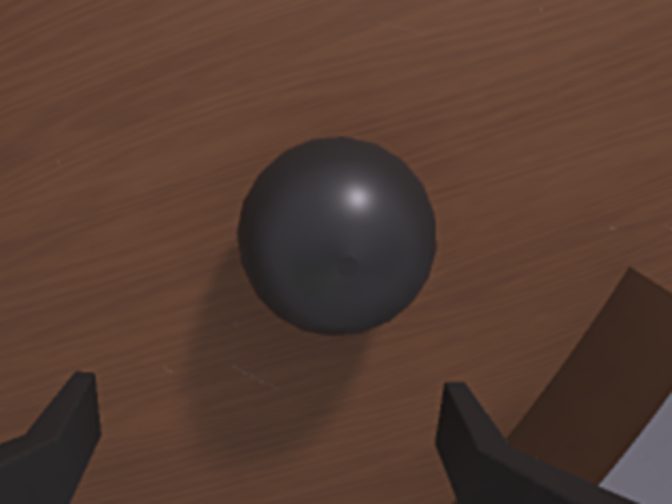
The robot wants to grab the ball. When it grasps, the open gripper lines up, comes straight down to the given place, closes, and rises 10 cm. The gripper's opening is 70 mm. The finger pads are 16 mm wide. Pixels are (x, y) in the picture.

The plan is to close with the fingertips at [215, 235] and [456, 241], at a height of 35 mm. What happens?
It's held firmly, and lifts cleanly.
